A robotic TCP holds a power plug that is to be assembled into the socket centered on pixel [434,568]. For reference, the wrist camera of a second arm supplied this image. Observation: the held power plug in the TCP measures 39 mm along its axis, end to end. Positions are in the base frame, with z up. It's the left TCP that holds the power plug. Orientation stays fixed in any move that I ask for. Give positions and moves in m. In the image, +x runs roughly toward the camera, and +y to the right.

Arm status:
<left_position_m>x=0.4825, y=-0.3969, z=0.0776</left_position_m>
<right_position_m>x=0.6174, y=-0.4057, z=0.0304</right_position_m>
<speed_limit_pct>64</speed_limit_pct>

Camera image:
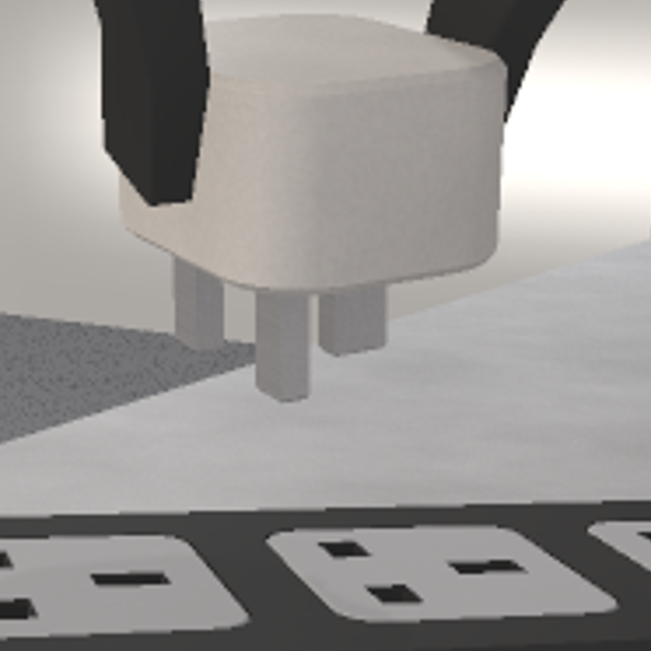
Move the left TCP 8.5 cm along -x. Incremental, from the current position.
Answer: x=-0.0850, y=0.0000, z=0.0000
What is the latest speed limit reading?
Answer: 64%
